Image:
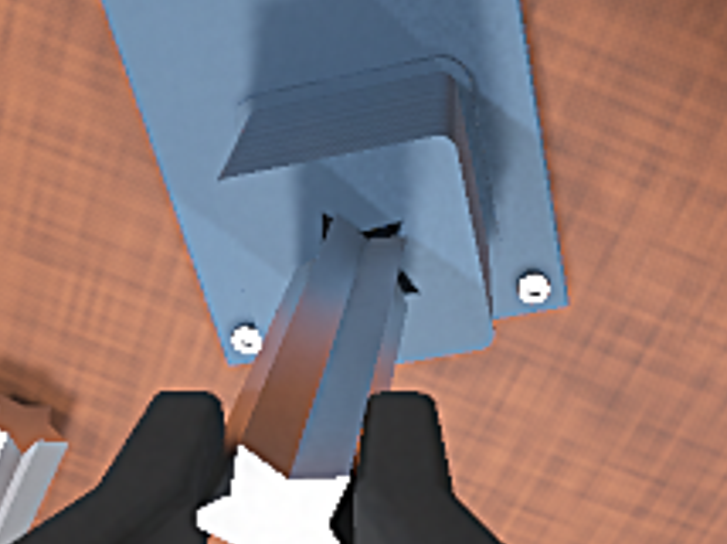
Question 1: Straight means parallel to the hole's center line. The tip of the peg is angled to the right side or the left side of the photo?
It is angled to the right side.

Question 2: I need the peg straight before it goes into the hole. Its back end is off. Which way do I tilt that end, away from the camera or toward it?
Away from the camera.

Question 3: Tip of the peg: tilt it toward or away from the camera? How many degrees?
Toward, 2.7°

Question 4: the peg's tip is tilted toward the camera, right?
no

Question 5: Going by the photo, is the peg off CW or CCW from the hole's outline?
It's off 11.5° CW.

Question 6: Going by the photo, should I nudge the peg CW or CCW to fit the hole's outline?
Nudge it 11.5° CCW.

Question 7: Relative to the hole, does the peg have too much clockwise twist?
Yes.
